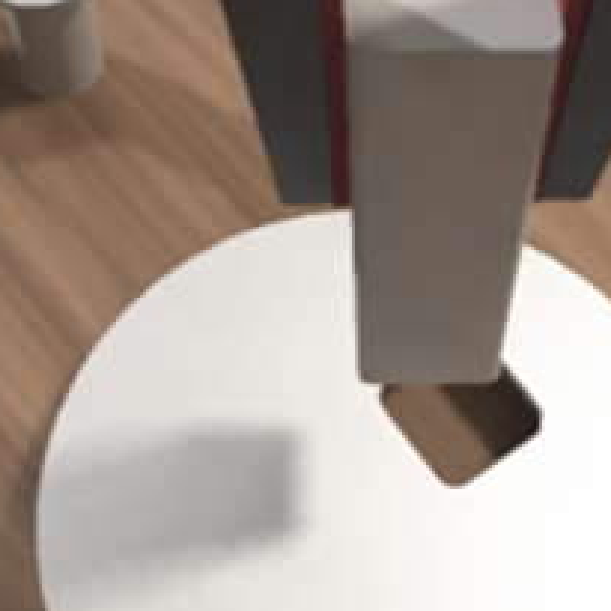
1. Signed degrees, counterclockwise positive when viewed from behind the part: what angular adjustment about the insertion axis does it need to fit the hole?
+35

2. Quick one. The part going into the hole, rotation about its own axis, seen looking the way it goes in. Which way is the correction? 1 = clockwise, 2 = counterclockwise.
2

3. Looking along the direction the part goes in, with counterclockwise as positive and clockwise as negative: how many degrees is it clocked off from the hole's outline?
-35°

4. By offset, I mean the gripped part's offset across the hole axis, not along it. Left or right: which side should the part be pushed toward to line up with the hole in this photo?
right

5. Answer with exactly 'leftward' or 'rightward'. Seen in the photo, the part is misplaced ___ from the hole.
leftward

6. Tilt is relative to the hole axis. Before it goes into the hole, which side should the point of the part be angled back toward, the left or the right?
It should be angled back toward the left.

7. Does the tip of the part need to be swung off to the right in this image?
No.

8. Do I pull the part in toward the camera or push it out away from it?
Push it out away from the camera, 7.6 mm.

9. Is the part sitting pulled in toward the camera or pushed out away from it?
Pulled in toward the camera, 7.6 mm.
